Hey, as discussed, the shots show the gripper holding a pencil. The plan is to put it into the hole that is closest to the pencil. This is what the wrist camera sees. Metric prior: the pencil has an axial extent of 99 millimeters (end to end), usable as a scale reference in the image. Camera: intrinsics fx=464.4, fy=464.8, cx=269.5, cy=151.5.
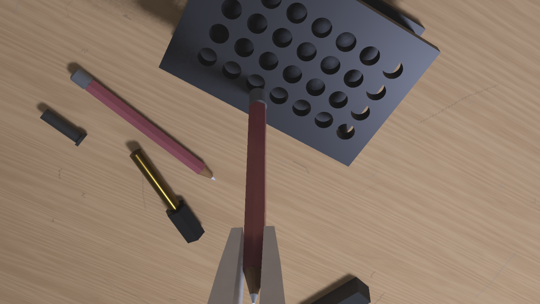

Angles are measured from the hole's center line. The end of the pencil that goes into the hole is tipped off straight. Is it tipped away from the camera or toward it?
toward
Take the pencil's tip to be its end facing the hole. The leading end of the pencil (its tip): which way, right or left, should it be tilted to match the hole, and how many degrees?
Right, 7°
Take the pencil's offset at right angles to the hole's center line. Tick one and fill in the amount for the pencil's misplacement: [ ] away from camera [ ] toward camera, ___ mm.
Away from camera, 3.3 mm
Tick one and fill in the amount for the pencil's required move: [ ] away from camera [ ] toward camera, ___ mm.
Toward camera, 3.3 mm
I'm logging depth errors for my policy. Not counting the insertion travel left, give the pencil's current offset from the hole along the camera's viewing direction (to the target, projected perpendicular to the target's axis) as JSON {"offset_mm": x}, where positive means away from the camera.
{"offset_mm": 3.3}
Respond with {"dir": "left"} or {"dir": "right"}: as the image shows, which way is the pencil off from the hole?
{"dir": "right"}
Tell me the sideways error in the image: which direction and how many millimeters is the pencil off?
Right, 2.1 mm
